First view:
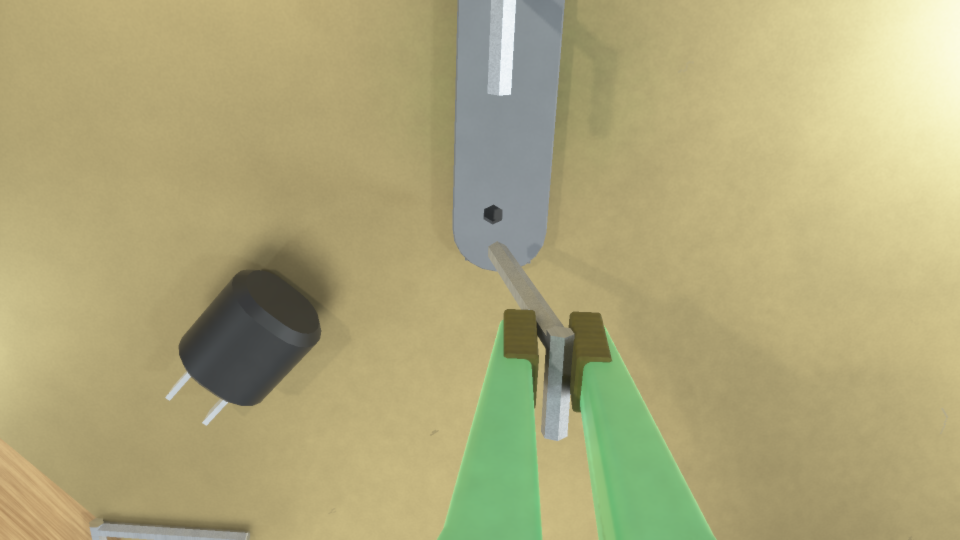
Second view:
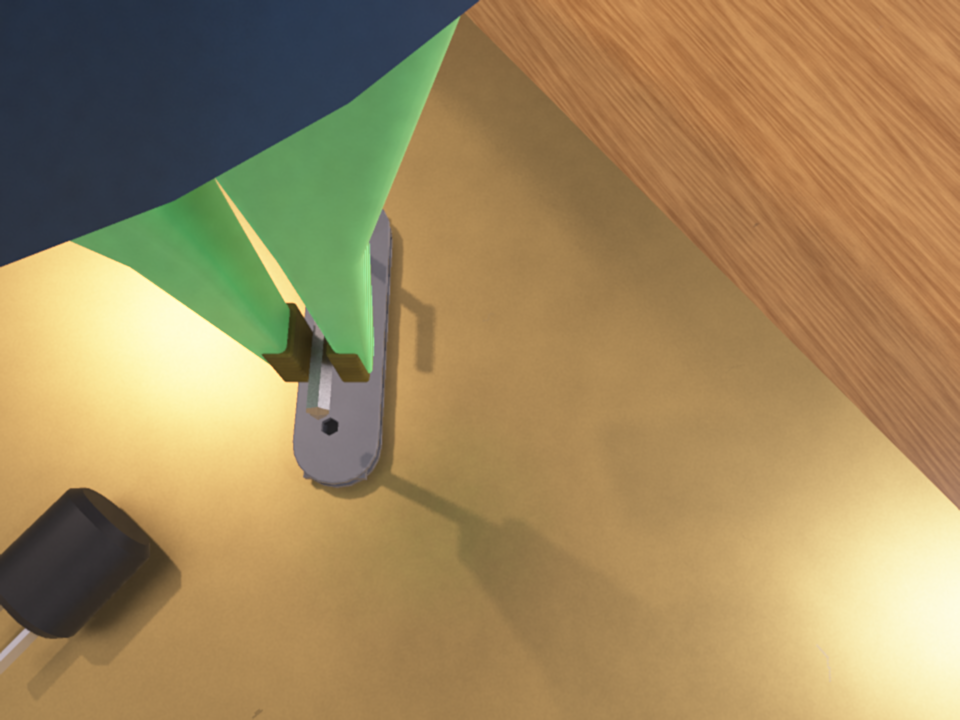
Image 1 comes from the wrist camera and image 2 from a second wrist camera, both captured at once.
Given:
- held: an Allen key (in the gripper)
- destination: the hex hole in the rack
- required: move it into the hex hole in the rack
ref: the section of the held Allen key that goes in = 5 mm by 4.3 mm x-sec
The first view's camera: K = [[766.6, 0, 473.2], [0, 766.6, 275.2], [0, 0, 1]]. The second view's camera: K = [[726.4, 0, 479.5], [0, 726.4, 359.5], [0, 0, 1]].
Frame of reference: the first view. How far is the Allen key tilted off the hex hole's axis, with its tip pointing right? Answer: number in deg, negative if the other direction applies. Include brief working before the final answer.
Tip at (496, 250)
50 mm back along its center line: (557, 341)
If it were straight, that would be at (493, 363)
The difference has a component of 62.7 px right
At about 5.66 px/mm, that's 62.7 / 5.66 = 11.1 mm
Its tail end leans asin(11.1 / 50) = 13° that way, so its tip points left
Answer: -13

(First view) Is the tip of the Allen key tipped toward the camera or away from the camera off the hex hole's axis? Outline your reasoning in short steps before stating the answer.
Tip at (496, 250)
50 mm back along its center line: (557, 341)
If it were straight, that would be at (493, 363)
The difference has a component of 20.0 px toward the camera
At about 4.87 px/mm, that's 20.0 / 4.87 = 4.1 mm
Its tail end leans asin(4.1 / 50) = 5° that way, so its tip points away from the camera
Answer: Away

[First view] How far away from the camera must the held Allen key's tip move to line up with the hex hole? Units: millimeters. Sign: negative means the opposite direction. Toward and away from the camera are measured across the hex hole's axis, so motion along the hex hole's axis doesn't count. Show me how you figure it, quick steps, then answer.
The first view: tip at (496, 250), hex hole at (493, 214)
The second view: tip at (318, 411), hex hole at (329, 426)
Let g be the gap along the axis, d the offset away from the first view's camera, and s the offset to the right in the first view
s ≈ 1.2 mm
In the first view it looks 8.4 mm out along the axis: 0.36 g + 0.93 d - 0.01 s = 8.4
In the second view it looks 4.9 mm out along the axis: 0.31 g - 0.72 d - 0.62 s = 4.9
Solving: g = 20.6 mm, d = 1.1 mm
Answer: -1.1

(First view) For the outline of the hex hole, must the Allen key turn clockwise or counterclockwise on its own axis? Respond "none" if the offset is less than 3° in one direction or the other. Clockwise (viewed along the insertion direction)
none

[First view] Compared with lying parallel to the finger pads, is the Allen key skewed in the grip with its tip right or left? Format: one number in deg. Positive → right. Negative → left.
-13
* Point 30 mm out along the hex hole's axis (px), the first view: (491, 262)
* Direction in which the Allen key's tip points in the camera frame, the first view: [-0.19, -0.35, 0.92]
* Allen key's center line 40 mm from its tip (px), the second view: (323, 349)
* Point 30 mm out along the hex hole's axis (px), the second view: (306, 398)
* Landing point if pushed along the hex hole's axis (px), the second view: (333, 430)
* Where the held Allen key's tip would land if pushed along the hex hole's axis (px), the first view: (497, 218)
